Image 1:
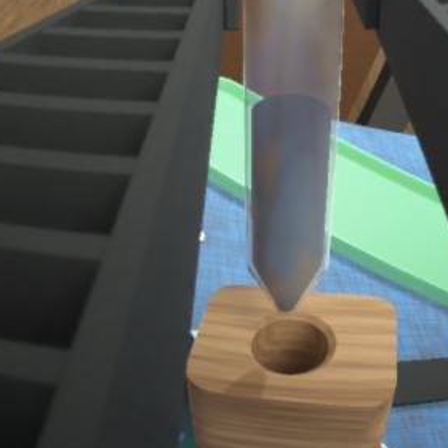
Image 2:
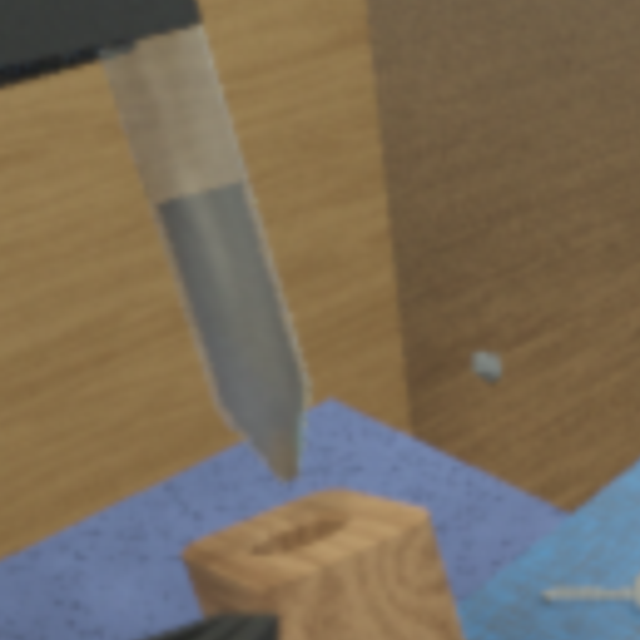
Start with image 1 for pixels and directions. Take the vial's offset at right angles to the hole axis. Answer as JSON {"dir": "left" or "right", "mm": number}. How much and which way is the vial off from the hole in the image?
{"dir": "left", "mm": 1.6}

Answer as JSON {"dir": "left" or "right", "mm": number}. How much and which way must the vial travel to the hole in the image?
{"dir": "right", "mm": 1.6}

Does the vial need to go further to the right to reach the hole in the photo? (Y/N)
Y

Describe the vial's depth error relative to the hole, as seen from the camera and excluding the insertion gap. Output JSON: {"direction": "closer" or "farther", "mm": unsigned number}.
{"direction": "farther", "mm": 3.0}
